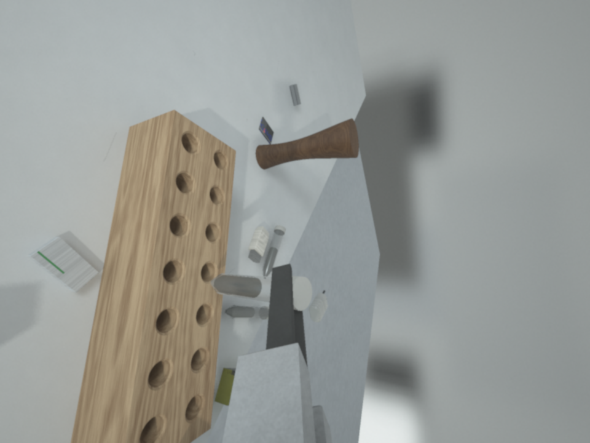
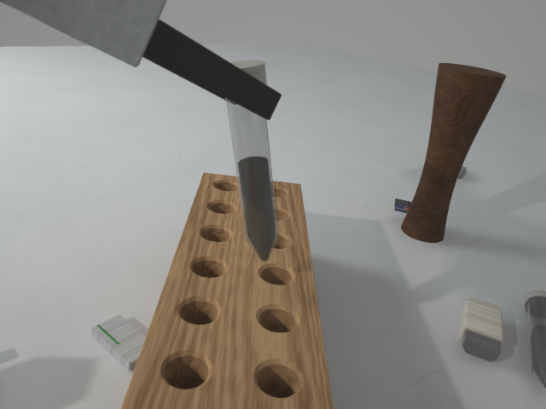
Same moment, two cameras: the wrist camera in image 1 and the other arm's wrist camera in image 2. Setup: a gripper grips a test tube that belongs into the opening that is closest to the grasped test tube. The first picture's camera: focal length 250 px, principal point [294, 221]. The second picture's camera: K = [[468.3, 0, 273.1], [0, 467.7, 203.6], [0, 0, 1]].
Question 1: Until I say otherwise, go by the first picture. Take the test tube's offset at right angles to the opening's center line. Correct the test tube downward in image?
No

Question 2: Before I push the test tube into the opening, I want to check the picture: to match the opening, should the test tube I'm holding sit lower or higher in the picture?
higher

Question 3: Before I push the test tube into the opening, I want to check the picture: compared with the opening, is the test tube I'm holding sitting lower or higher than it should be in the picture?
lower

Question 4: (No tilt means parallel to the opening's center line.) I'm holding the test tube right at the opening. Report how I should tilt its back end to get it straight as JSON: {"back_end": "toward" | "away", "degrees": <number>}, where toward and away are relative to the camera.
{"back_end": "away", "degrees": 13}

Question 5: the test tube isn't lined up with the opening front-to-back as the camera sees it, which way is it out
forward, toward the camera

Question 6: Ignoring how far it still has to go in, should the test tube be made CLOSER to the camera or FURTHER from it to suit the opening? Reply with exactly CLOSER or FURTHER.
FURTHER
